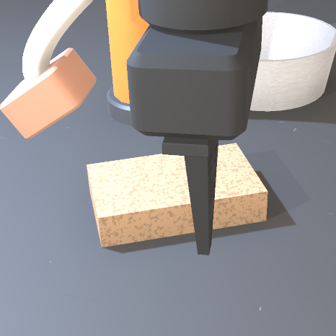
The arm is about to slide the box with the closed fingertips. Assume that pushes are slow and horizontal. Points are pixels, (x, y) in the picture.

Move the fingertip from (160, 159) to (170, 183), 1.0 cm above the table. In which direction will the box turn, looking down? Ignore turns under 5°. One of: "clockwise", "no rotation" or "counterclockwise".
no rotation
